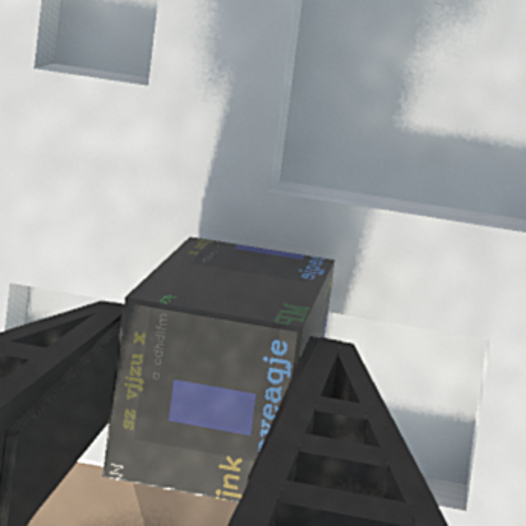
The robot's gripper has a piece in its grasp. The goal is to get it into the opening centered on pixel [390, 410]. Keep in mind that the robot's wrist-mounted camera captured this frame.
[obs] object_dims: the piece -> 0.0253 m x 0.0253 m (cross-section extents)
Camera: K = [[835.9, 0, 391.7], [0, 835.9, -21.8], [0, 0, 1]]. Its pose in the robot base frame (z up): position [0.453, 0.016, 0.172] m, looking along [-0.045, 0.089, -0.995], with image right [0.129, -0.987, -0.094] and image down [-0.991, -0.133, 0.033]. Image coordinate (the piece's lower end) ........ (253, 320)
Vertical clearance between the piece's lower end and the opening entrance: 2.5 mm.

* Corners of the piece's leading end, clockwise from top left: (193, 239), (331, 261), (313, 402), (176, 378)
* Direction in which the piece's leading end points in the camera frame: [0.09, 0.00, 1.00]
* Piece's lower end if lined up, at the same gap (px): (389, 418)
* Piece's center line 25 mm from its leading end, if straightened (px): (207, 398)
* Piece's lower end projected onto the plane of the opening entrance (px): (257, 313)
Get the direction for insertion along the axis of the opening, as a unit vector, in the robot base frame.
[0.00, 0.00, -1.00]
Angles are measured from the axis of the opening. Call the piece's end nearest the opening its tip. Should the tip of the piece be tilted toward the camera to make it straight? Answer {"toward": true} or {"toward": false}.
{"toward": true}
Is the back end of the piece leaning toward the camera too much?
Yes
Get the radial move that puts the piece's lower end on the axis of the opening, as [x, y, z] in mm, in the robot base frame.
[-12.6, -25.2, 0.0]
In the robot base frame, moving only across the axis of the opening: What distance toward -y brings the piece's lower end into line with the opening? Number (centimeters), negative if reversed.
2.5
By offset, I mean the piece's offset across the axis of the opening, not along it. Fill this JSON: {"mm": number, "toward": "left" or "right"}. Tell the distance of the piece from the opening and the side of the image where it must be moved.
{"mm": 27, "toward": "right"}
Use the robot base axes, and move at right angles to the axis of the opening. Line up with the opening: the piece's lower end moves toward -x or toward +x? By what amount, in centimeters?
-x, 1.3 cm
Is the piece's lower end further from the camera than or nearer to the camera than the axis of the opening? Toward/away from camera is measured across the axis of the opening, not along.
Nearer
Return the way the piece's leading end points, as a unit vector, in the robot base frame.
[-0.03, 0.00, -1.00]
